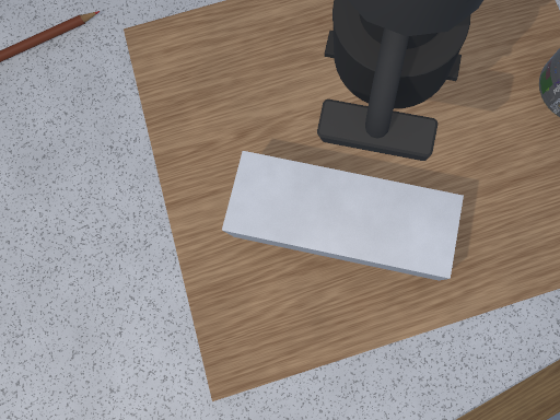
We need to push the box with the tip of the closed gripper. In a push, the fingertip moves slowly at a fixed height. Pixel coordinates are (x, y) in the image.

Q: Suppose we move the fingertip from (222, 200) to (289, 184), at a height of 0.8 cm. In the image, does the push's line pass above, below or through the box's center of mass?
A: Above it

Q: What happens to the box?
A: It slides, and turns clockwise by about 10° (seen from above).
